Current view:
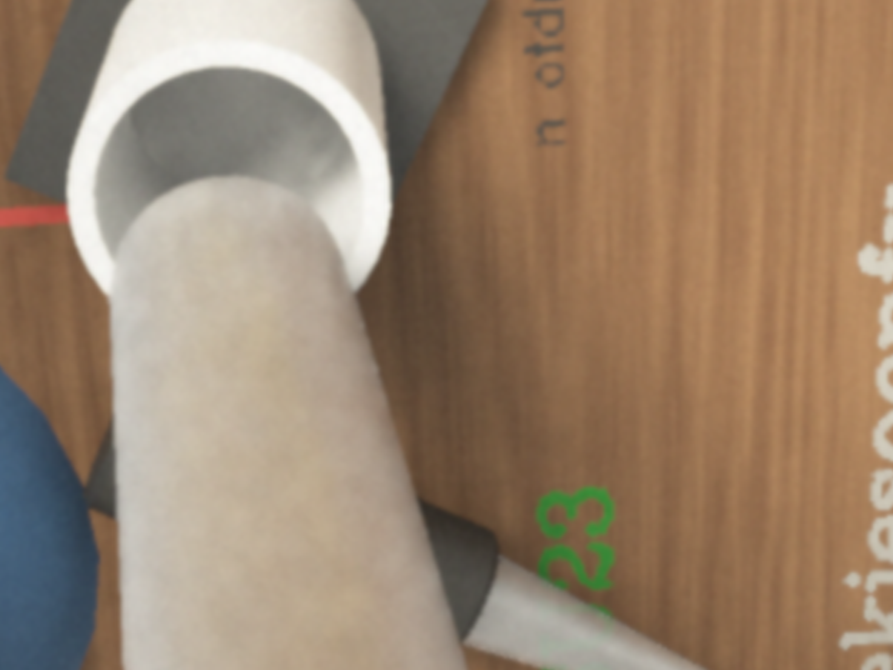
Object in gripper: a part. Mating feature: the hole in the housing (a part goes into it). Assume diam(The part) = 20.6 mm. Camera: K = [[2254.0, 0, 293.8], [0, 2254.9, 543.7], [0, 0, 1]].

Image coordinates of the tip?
[229, 290]
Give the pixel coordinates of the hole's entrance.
[228, 199]
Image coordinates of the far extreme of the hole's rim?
[213, 326]
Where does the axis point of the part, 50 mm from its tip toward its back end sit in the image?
[274, 562]
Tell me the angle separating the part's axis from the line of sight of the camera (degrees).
21.6°
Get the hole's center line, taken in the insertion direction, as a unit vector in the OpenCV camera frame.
[0.01, -0.45, 0.89]
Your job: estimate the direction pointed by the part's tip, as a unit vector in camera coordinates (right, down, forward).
[-0.09, -0.47, 0.88]
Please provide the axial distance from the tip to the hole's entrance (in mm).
9.3 mm
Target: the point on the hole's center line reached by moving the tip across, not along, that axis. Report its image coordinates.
[224, 233]
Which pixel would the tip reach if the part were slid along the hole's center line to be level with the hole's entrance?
[233, 254]
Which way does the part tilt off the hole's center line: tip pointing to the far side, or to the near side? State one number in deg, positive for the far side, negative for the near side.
-0.6
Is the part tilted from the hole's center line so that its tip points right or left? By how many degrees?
Left, 5.8°
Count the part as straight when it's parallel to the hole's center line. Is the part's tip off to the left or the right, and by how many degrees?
The left, 5.8°
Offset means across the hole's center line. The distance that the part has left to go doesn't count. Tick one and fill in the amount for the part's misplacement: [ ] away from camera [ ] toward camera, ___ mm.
Away from camera, 5.1 mm
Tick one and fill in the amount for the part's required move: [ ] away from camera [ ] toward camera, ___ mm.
Toward camera, 5.1 mm
